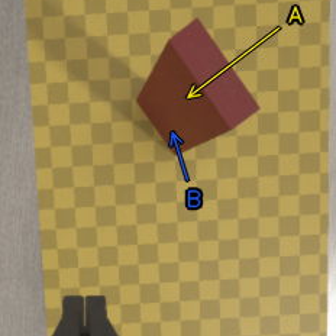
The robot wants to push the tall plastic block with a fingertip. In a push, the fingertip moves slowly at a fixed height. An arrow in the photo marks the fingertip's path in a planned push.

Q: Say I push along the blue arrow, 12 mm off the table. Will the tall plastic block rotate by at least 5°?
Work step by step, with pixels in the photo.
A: The push goes from (187, 180) to (172, 133).
In the photo, it goes mostly up.
The center of mass is at (183, 103). Projected to the push's height, it's at (168, 118).
The push's line passes through the center of mass.
Pushing up, through the center of mass, slides it with almost no turn.
Answer: No.
